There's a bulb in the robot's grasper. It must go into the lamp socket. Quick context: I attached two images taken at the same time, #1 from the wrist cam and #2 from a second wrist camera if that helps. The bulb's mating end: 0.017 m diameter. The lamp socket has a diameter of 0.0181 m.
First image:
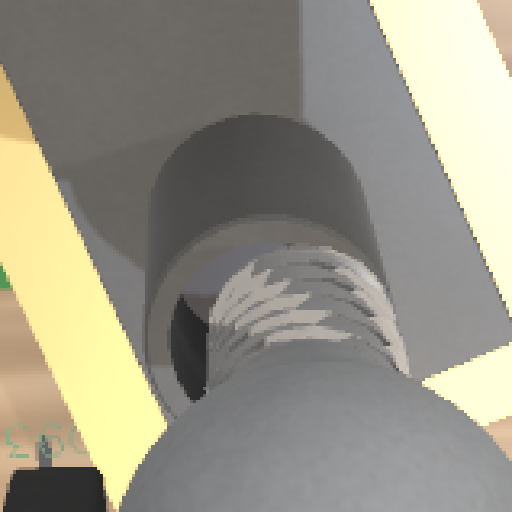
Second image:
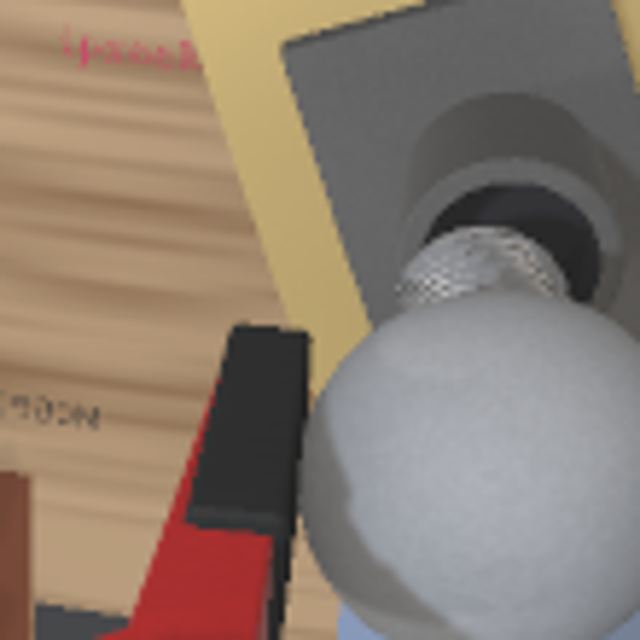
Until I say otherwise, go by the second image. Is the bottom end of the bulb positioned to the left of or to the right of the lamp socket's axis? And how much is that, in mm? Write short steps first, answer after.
Leading end at [481, 299], lamp socket at [510, 265]
Gap along the axis ≈ 3.7 mm
Pushed straight in, it lands at [481, 285]
Its miss has a component of 30.5 px to the left
Scale that way ≈ 10.08 px/mm
Offset = 30.5 / 10.08 = 3.0 mm
Final answer: 3.0 mm left
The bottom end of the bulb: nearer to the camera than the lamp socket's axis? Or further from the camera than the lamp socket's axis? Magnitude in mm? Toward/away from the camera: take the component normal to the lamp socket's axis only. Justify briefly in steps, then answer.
The second image: leading end at [481, 299], lamp socket at [510, 265]
The first image: leading end at [303, 333], lamp socket at [270, 340]
Let g be the gap along the axis, d the offset away from the second image's camera, and s the offset to the right in the second image
s ≈ -3.0 mm
In the second image it looks 3.2 mm out along the axis: 0.38 g + 0.92 d + 0.02 s = 3.2
In the first image it looks -0.3 mm out along the axis: 0.47 g - 0.88 d + 0.07 s = -0.3
Solving: g = 3.6 mm, d = 2.0 mm
Final answer: 2.0 mm further
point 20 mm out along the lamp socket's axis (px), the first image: [285, 473]
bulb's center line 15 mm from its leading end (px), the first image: [312, 432]
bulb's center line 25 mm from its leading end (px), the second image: [491, 414]
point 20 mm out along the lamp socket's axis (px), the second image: [516, 348]
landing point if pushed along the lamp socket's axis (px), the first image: [299, 312]
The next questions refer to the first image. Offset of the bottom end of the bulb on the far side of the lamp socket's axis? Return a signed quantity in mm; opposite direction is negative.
-2.2
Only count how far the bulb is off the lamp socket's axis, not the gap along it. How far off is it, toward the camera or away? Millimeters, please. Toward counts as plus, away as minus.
+2.2 mm
